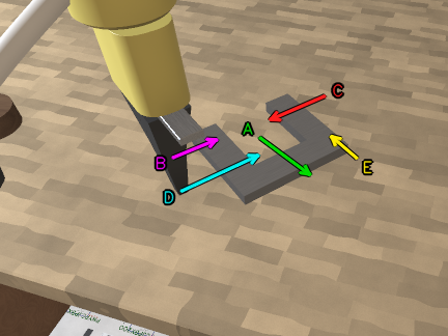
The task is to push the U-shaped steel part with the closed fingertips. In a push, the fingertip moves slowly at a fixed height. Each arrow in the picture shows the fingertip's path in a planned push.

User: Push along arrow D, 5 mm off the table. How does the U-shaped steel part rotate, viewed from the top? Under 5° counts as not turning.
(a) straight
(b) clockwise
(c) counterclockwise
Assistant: a
